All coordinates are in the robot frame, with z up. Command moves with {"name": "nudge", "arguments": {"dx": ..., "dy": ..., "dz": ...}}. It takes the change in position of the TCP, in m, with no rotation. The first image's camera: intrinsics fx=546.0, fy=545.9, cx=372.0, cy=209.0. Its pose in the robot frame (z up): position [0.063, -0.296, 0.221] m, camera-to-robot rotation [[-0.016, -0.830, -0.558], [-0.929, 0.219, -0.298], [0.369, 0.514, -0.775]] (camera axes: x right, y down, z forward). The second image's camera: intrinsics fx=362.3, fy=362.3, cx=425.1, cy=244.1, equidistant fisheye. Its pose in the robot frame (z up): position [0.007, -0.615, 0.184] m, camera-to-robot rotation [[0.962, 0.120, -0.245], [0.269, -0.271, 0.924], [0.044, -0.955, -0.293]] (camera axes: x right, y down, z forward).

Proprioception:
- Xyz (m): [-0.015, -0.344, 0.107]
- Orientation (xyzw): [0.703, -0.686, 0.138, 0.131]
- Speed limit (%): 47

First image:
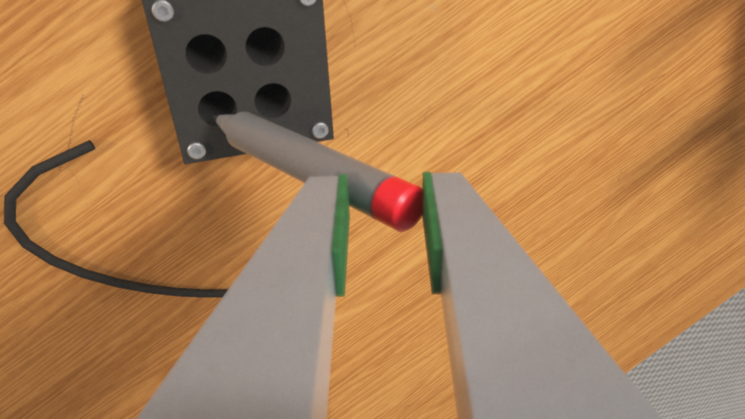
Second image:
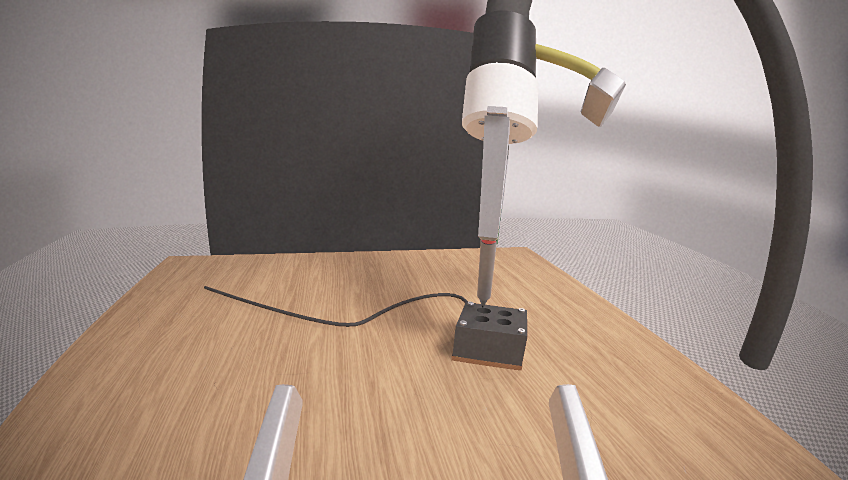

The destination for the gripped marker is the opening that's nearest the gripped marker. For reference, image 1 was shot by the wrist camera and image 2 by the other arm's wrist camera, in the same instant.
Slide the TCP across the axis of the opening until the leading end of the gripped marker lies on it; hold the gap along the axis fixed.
{"name": "nudge", "arguments": {"dx": 0.002, "dy": -0.002, "dz": 0.000}}
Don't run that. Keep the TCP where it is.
{"name": "nudge", "arguments": {"dx": 0.000, "dy": 0.000, "dz": 0.000}}
